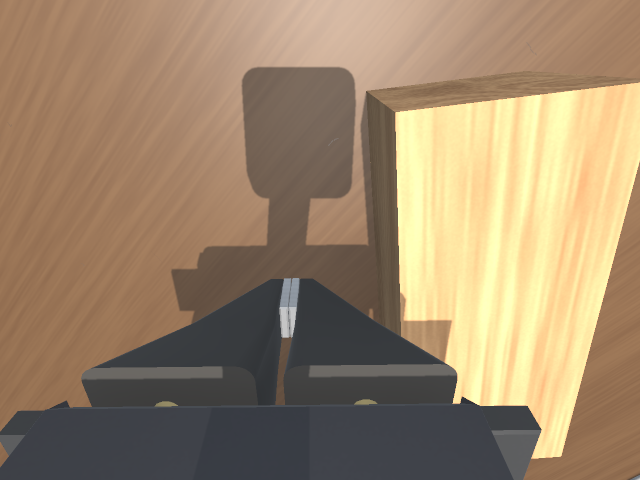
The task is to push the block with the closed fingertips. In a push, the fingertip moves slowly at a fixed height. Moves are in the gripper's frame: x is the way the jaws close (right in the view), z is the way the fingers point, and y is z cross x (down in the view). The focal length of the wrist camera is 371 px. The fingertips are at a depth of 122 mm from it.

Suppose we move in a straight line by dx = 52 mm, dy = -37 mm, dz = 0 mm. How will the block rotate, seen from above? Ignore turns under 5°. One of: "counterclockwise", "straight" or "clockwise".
clockwise
